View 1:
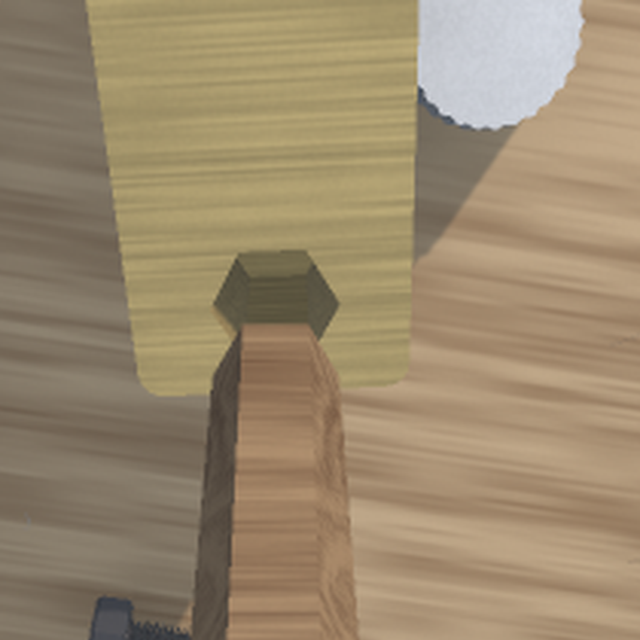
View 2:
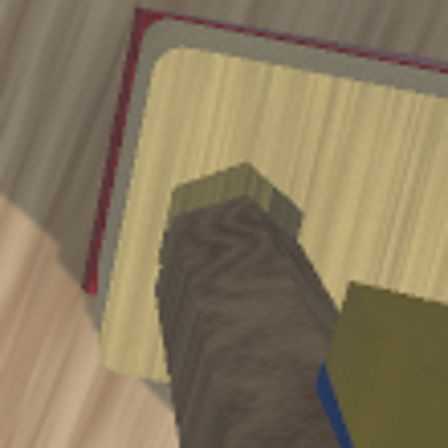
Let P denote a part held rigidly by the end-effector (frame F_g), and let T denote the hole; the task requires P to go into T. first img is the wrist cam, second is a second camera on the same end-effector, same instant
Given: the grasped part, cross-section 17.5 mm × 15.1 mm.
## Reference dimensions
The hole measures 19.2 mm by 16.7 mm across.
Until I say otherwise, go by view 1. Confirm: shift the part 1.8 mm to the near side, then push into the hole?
Not yet. Roll the part 3 degrees counterclockwise, as seen from its back end. Then make that move, and guide it straight in.
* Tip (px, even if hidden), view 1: (275, 373)
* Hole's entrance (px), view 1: (275, 307)
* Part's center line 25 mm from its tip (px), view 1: (275, 470)
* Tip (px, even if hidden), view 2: (227, 266)
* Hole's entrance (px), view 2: (230, 237)
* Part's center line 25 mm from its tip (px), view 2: (247, 322)
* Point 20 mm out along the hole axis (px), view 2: (244, 274)
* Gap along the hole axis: 16.9 mm
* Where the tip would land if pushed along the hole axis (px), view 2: (216, 235)
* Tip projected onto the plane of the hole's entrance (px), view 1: (276, 318)

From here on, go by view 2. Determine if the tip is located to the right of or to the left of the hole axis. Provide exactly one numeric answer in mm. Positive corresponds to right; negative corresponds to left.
-1.7

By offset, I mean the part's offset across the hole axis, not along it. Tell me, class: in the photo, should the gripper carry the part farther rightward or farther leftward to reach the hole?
It should carry it farther rightward.
